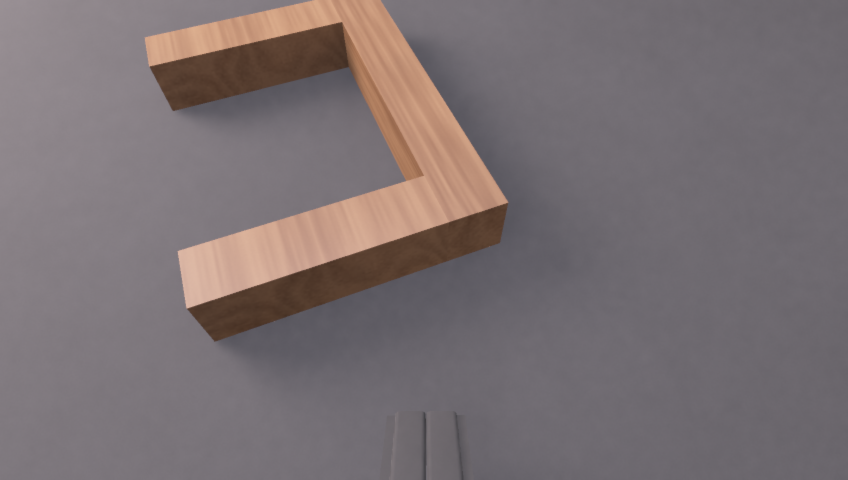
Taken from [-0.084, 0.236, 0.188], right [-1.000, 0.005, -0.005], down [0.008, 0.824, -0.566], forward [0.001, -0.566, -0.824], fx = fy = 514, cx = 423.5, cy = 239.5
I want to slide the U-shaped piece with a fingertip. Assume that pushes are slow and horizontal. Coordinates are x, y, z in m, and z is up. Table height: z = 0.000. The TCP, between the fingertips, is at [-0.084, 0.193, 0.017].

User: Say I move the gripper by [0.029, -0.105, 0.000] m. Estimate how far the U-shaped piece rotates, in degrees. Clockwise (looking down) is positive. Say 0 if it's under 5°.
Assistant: 0

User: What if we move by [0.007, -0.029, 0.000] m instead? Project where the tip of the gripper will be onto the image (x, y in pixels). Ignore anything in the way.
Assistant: [406, 349]

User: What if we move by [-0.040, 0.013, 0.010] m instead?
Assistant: [565, 472]
